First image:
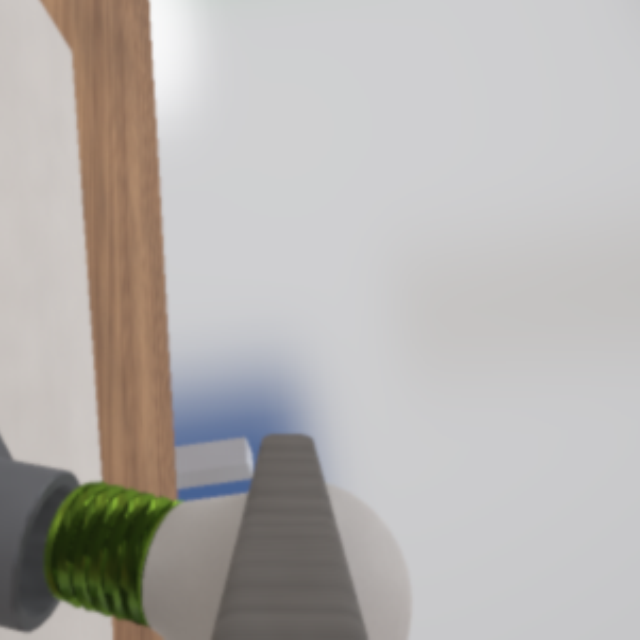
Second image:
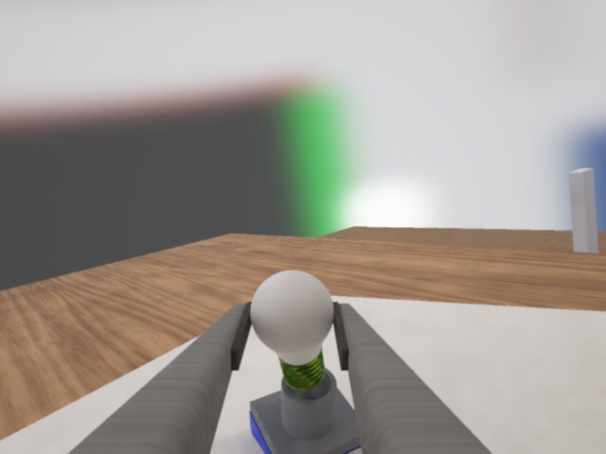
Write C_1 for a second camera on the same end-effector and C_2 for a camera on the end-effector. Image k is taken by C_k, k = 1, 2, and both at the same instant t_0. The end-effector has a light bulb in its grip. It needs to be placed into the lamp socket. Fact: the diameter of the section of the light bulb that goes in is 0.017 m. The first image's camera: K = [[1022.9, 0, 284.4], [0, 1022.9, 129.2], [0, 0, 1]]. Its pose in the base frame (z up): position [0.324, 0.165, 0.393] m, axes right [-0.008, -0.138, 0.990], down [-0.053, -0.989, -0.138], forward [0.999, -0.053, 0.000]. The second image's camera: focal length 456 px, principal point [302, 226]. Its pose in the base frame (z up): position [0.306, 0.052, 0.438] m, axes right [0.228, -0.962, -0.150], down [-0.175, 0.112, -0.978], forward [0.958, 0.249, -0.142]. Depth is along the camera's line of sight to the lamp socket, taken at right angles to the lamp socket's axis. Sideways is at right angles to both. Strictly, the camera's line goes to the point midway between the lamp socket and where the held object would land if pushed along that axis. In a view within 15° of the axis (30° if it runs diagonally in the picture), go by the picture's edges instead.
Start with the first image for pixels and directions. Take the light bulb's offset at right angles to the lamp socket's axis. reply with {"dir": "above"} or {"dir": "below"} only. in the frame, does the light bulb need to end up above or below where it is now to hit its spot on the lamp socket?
{"dir": "below"}

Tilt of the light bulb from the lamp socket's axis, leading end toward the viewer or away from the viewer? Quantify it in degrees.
13.1° away

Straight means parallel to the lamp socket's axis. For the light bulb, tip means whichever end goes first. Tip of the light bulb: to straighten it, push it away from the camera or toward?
Toward

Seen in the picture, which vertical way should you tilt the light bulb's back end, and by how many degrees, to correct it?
Up, 2.2°

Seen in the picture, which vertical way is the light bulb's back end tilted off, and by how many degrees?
Down, 2.2°
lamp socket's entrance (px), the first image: [51, 549]
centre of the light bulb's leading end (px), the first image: [78, 540]
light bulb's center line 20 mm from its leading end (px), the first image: [196, 570]
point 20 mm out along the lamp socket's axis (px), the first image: [181, 577]
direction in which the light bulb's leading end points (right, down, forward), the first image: [-0.89, -0.02, 0.46]
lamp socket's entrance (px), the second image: [308, 382]
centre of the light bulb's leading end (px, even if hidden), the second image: [304, 373]
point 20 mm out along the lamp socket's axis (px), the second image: [309, 342]
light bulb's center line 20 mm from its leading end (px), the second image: [297, 340]
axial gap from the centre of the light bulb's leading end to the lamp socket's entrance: 3.9 mm
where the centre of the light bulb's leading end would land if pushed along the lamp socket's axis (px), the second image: [304, 380]
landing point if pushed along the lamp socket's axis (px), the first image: [54, 534]

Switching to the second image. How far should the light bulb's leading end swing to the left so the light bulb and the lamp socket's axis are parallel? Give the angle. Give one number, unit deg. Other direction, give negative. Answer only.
+6.8

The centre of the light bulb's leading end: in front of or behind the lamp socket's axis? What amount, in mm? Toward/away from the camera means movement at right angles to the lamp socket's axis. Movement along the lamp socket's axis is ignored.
1.0 mm behind

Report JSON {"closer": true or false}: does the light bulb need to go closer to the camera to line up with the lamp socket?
{"closer": true}
